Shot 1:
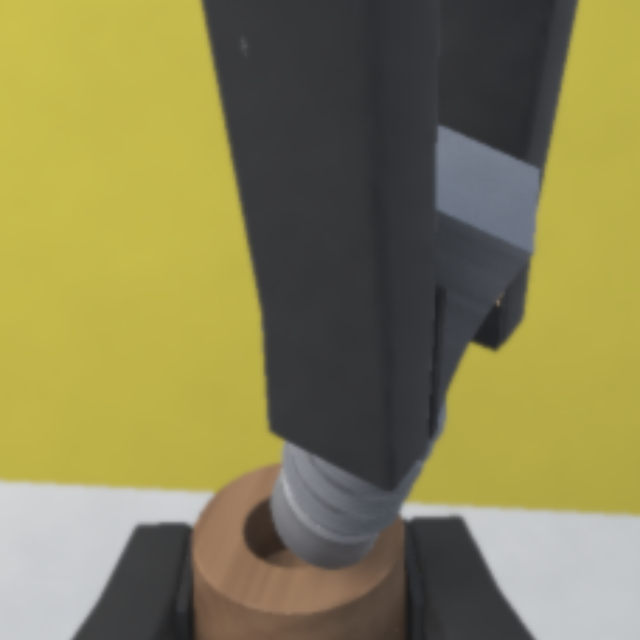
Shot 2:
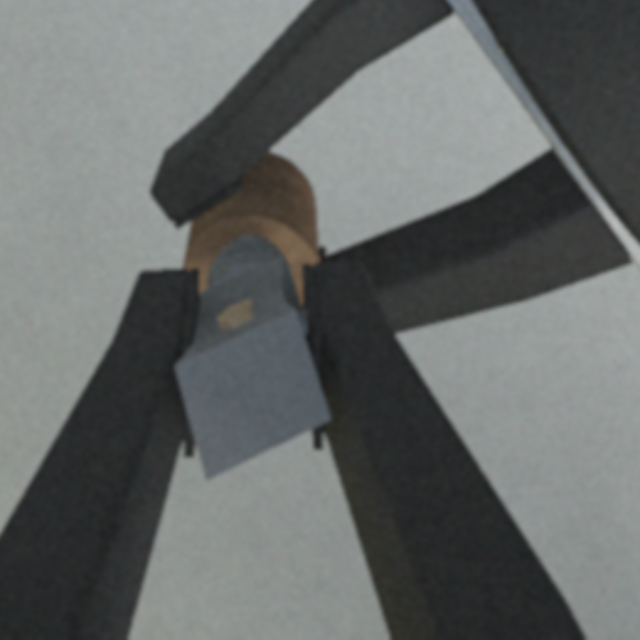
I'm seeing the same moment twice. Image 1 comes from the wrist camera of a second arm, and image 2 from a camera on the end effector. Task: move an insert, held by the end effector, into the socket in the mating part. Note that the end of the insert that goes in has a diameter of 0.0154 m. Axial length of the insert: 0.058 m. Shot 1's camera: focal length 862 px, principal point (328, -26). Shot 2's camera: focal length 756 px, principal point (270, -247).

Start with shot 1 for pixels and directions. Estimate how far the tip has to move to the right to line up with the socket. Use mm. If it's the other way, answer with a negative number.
-3.4

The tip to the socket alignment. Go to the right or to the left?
left

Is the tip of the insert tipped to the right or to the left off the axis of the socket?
left

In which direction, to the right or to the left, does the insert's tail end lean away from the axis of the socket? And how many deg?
right, 19 deg

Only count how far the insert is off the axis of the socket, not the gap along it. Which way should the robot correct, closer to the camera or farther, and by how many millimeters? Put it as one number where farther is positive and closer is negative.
+2.7 mm

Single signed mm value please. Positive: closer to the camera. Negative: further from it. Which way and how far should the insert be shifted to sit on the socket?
-2.7

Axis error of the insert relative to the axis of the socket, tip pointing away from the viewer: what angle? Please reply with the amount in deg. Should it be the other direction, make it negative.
19

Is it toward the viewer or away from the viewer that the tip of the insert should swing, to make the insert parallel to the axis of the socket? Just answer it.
toward

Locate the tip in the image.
(322, 515)

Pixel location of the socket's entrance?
(298, 525)

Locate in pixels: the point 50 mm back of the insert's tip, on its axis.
(455, 239)

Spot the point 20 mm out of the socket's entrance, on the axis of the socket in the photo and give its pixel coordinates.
(295, 390)

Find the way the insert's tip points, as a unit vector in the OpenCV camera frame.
[-0.32, 0.88, 0.36]

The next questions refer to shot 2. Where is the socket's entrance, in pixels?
(250, 283)

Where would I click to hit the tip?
(250, 276)

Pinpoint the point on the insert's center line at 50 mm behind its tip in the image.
(251, 368)

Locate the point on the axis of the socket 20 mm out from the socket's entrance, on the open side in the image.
(244, 366)

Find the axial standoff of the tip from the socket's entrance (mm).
3.4 mm

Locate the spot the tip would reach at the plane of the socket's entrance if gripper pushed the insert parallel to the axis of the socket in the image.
(251, 264)

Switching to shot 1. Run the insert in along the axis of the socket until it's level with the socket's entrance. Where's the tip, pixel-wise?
(322, 538)
